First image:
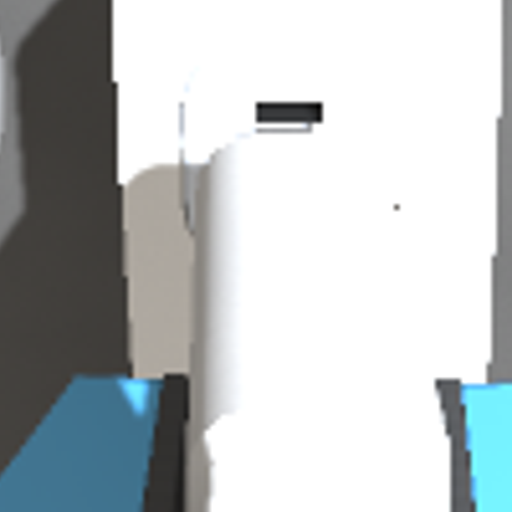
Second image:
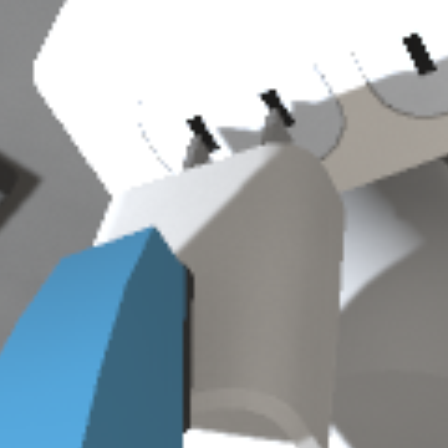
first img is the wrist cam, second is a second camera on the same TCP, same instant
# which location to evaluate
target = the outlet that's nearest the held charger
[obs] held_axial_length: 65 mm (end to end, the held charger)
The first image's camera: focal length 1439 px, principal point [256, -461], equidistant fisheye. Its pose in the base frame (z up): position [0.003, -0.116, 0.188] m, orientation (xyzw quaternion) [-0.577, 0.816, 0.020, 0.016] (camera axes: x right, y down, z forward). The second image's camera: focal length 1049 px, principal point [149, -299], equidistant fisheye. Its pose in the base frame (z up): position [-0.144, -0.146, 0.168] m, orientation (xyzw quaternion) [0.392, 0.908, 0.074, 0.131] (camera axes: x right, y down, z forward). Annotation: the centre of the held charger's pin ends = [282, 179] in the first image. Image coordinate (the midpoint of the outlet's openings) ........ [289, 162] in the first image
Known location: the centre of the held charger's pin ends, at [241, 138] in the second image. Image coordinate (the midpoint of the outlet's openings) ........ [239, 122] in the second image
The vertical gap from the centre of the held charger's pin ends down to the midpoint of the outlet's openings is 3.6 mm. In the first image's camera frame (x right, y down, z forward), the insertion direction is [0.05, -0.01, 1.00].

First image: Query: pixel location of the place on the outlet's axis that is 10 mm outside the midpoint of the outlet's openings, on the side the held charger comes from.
[286, 201]

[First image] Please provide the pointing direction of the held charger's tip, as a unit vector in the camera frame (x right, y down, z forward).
[-0.02, -0.04, 1.00]

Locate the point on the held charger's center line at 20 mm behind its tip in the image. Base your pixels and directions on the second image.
[224, 217]

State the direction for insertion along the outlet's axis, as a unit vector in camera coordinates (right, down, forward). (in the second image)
[0.18, -0.24, 0.95]

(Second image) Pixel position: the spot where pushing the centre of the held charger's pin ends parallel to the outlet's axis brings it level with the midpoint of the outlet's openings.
[244, 124]

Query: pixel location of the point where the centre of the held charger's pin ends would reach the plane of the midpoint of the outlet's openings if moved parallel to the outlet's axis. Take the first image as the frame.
[283, 165]

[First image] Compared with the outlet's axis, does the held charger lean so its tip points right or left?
Left

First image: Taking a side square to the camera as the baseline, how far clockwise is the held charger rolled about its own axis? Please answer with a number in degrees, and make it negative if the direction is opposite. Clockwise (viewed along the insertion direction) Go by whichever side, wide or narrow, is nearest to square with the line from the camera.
5

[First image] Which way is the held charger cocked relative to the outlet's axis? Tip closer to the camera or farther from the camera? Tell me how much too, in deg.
1° closer

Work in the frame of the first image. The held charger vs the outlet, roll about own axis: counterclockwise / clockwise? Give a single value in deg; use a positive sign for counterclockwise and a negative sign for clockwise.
-1
